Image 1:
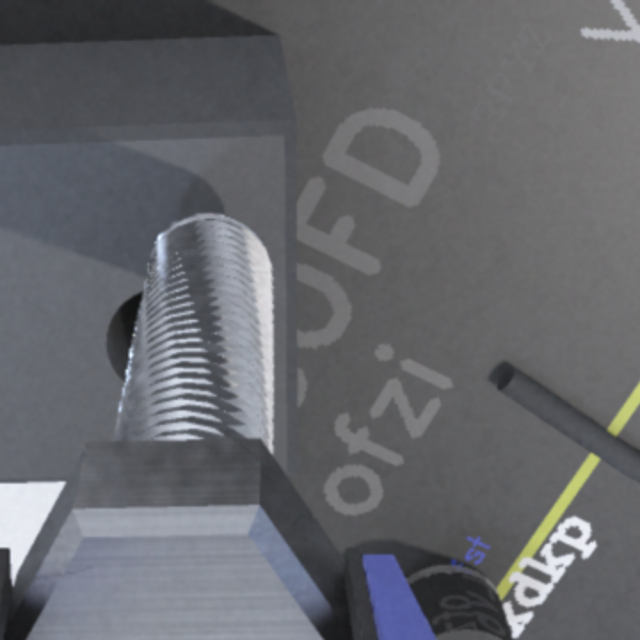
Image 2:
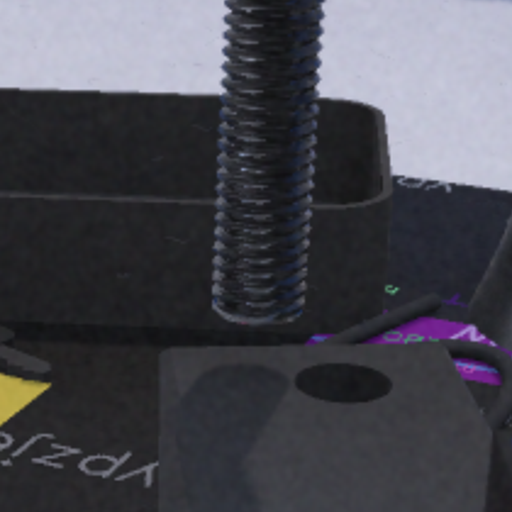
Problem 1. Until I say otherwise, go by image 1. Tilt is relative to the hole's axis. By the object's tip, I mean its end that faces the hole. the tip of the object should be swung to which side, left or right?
left

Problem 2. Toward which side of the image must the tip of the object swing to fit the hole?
Left

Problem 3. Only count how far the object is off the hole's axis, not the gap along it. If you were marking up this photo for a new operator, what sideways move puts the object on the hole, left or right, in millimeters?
Left, 6 mm

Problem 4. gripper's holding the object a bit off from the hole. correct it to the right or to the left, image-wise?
to the left

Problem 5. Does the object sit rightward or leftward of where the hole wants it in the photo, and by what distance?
Rightward, 6 mm

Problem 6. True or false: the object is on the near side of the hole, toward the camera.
True

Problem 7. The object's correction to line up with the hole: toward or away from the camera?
Away
